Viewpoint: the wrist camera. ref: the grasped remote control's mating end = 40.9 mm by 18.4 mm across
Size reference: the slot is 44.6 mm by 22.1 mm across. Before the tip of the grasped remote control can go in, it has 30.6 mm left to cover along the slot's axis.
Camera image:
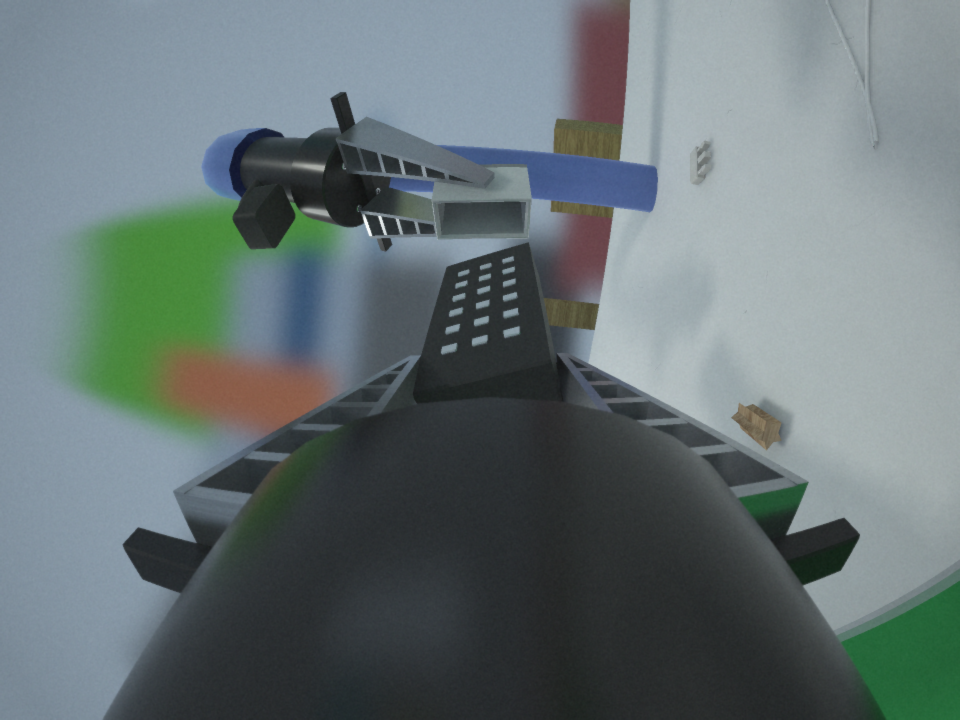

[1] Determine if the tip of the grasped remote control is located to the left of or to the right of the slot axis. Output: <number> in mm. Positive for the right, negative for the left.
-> +5.2
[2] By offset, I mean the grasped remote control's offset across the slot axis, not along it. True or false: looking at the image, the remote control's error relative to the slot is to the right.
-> True
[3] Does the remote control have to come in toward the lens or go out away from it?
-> in
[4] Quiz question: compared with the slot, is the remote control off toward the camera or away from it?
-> Away from it
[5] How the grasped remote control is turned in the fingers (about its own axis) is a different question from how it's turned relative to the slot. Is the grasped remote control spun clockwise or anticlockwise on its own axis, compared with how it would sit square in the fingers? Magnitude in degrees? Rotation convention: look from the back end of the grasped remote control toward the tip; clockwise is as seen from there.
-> 17 degrees anticlockwise
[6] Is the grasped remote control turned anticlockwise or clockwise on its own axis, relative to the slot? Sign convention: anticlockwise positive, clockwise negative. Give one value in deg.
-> +18
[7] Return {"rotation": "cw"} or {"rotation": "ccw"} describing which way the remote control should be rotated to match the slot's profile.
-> {"rotation": "cw"}
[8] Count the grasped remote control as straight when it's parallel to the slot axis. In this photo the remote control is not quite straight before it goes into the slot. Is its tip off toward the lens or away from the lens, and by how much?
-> Away from the lens, 24°
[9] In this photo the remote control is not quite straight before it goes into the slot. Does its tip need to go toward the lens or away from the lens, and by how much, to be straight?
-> Toward the lens, 24°
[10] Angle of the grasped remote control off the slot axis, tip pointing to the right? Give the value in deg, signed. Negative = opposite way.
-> +2
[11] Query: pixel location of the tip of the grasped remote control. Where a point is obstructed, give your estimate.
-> (493, 270)
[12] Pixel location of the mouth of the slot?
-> (482, 219)
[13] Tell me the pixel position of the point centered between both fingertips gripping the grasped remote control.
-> (489, 370)
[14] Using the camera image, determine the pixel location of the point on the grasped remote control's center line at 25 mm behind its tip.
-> (492, 293)
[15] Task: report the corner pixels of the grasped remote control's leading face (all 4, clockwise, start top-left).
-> (448, 266), (527, 243), (537, 274), (460, 296)
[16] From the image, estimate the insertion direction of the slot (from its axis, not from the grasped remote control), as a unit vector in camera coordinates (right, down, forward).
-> [0.00, -0.86, 0.51]
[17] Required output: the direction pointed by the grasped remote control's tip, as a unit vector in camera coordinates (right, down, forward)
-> [0.04, -0.58, 0.81]
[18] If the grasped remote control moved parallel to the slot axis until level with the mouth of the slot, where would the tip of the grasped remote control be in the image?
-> (492, 229)
